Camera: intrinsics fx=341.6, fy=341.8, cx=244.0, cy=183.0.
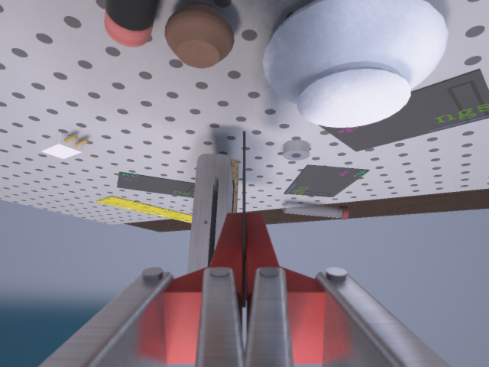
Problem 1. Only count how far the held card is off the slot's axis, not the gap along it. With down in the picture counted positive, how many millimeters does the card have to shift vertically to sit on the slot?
-15.5 mm

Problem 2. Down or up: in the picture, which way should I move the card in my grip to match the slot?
up

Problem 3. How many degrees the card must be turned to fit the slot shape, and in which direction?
2° clockwise

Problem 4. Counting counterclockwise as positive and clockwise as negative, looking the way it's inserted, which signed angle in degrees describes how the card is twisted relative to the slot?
2°

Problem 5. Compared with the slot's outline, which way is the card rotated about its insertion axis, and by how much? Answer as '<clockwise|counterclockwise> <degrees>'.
counterclockwise 2

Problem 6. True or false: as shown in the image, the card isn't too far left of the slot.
True

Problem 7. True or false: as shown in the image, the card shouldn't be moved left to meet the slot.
False

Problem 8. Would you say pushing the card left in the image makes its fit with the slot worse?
No
